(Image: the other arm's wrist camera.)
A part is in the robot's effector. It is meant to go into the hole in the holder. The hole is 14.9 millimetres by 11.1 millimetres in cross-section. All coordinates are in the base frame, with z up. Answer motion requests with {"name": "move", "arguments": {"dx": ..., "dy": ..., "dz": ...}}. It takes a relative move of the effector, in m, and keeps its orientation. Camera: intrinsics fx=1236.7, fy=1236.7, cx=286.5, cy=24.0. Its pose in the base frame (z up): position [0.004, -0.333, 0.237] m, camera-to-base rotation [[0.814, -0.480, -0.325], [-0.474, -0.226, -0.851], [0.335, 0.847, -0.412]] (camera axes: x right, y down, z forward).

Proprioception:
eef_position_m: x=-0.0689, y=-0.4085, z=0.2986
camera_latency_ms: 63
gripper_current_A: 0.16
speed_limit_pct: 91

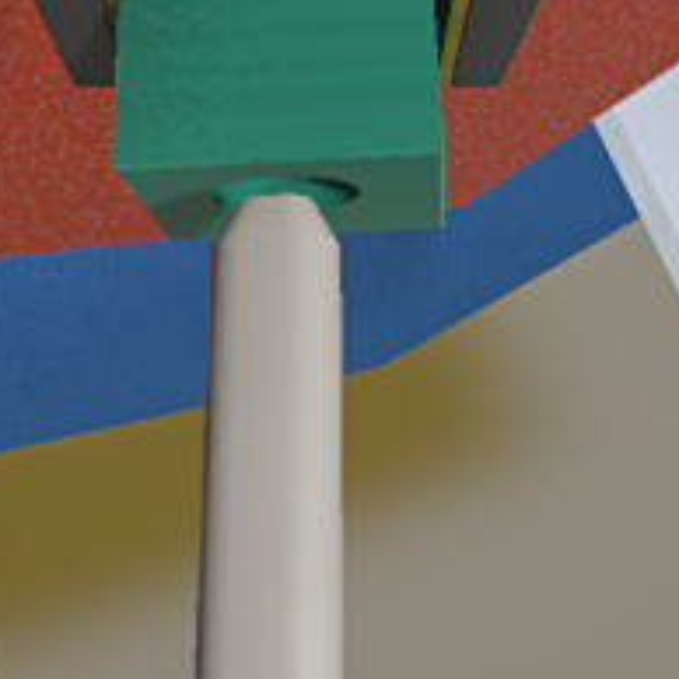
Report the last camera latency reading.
63 ms
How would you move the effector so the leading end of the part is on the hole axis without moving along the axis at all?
{"name": "move", "arguments": {"dx": -0.0064, "dy": -0.0129, "dz": 0.0000}}
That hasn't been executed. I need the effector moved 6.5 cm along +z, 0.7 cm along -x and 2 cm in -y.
{"name": "move", "arguments": {"dx": -0.0070, "dy": -0.0200, "dz": 0.0650}}
